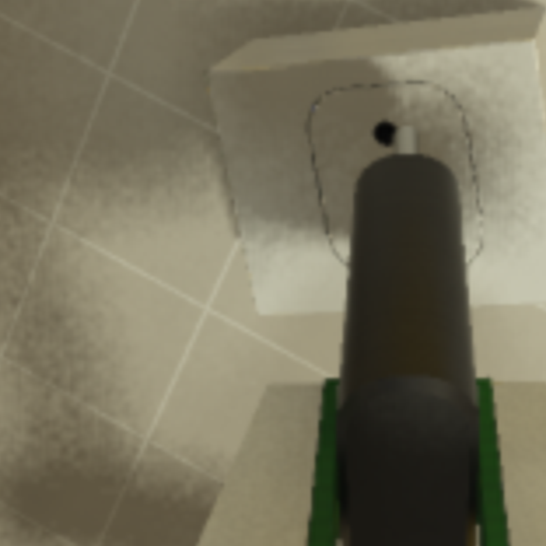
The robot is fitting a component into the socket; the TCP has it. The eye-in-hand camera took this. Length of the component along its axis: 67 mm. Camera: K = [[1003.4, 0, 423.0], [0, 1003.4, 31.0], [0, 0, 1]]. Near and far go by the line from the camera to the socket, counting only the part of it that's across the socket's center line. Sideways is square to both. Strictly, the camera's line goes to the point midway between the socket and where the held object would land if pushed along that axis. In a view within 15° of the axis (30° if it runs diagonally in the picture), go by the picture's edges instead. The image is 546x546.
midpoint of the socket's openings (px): (394, 181)
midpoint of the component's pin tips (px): (407, 182)
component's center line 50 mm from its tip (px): (407, 396)
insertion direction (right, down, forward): [0.20, -0.25, 0.95]
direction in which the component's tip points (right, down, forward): [-0.02, -0.42, 0.91]
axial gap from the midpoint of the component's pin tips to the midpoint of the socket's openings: 10.1 mm
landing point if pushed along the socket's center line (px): (419, 161)
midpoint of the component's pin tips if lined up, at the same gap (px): (381, 203)
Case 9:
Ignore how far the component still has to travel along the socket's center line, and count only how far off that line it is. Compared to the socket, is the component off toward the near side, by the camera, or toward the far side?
Toward the near side, 6.2 mm.
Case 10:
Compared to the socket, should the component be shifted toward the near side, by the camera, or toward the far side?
Toward the far side, 6.2 mm.
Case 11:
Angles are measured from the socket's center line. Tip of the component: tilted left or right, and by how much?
Left by 16°
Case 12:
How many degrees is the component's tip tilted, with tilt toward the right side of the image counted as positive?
-16°
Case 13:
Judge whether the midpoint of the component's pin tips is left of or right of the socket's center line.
right
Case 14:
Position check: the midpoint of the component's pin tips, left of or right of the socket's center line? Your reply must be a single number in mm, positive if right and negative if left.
2.0
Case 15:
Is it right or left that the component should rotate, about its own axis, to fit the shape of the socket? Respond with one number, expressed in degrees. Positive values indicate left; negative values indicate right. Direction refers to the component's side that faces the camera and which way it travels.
11
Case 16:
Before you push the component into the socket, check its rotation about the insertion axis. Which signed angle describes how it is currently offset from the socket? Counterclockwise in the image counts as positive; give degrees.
-11°
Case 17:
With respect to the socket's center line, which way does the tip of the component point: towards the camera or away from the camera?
towards
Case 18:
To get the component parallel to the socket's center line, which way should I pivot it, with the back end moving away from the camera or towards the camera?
towards
